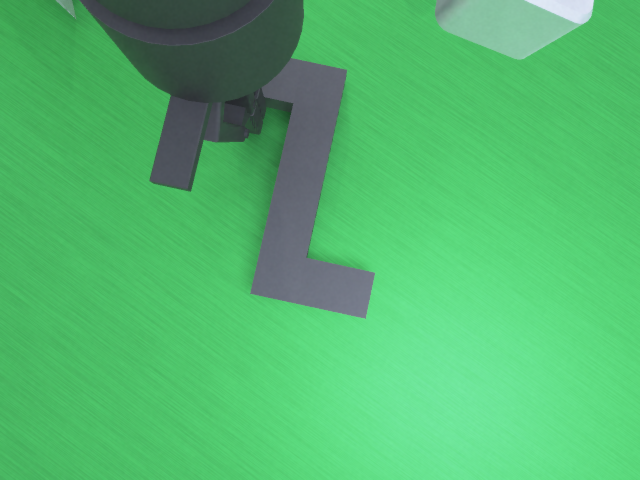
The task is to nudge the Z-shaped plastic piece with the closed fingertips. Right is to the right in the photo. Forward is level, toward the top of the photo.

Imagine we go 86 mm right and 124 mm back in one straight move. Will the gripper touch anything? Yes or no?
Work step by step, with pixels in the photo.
Path of the gripper's tip: (251, 117) to (402, 335)
Height above the table: 7 mm to 7 mm
After 22 mm, a finger hits the Z-shaped plastic piece at (287, 134).
Answer: Yes
